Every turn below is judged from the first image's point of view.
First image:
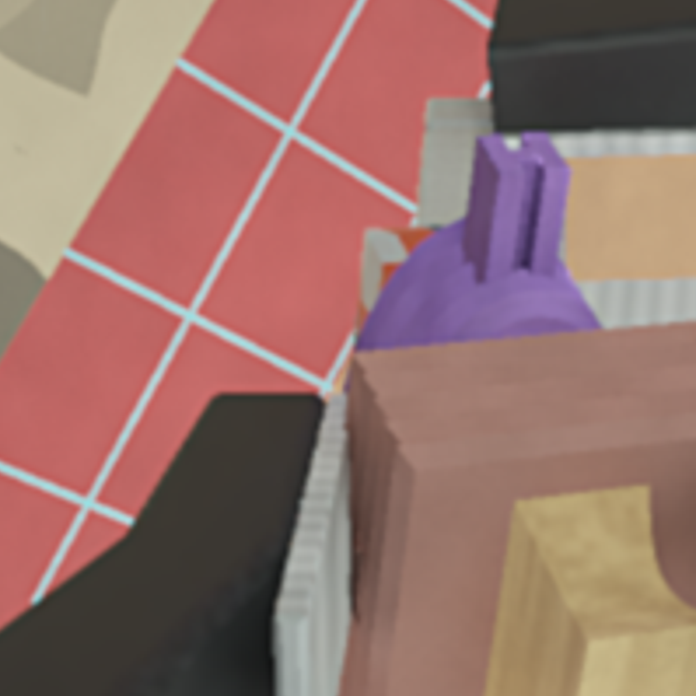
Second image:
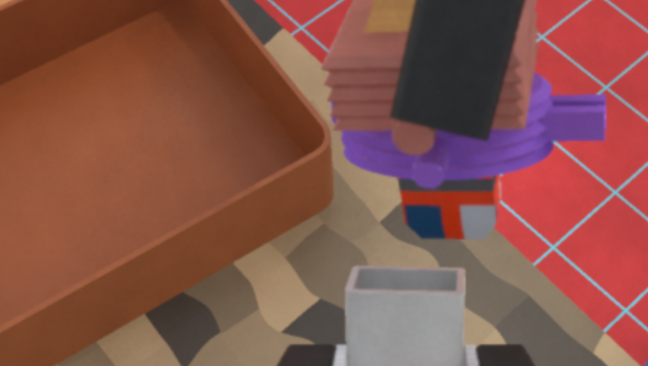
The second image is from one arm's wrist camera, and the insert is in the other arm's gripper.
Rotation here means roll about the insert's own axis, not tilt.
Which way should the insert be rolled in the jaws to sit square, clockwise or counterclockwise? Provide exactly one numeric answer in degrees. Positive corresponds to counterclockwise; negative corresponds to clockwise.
8
